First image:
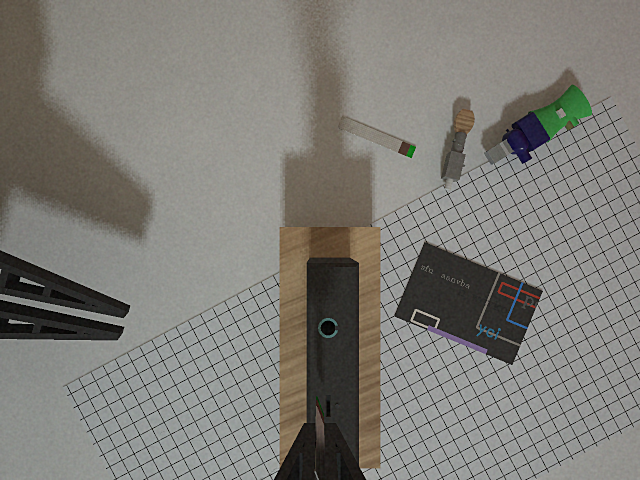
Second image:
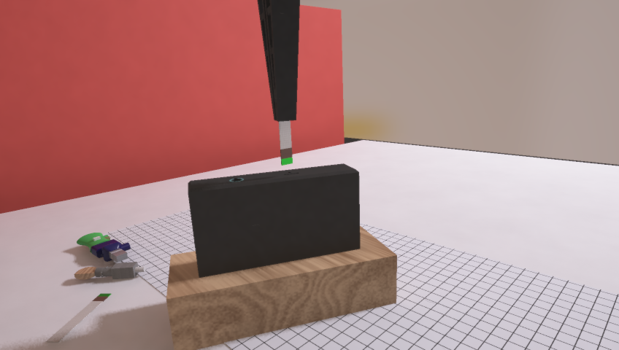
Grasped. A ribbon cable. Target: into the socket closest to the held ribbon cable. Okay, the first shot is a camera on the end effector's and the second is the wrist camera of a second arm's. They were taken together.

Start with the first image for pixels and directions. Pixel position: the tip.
(320, 405)
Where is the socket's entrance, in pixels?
(328, 405)
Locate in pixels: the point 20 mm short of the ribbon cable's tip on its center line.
(320, 427)
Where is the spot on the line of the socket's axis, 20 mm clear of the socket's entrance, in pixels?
(329, 427)
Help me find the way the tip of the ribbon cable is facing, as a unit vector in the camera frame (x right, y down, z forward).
[0.00, 0.00, 1.00]
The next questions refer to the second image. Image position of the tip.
(287, 164)
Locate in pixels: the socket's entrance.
(291, 173)
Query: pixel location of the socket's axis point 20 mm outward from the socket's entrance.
(289, 142)
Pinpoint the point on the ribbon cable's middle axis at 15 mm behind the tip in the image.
(285, 140)
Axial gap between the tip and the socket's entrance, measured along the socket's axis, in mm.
7.1 mm
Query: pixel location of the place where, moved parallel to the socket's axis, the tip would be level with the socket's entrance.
(287, 175)
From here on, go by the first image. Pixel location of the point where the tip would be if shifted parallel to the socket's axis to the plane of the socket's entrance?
(320, 398)
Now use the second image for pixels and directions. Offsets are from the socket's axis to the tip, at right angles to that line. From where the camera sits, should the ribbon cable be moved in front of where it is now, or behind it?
behind
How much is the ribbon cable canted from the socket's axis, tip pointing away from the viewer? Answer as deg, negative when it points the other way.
0
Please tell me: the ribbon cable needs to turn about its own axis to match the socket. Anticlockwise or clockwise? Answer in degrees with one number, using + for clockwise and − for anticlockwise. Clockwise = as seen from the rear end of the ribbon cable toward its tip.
20
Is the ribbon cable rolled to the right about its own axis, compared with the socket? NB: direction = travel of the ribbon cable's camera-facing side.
Yes
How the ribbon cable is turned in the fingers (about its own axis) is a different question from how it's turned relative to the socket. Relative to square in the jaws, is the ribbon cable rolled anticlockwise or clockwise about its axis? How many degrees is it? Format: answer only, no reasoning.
20° anticlockwise
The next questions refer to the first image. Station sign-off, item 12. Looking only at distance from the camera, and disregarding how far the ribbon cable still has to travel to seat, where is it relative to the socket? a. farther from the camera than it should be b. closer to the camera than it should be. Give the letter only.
b
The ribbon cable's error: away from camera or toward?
Toward the camera.
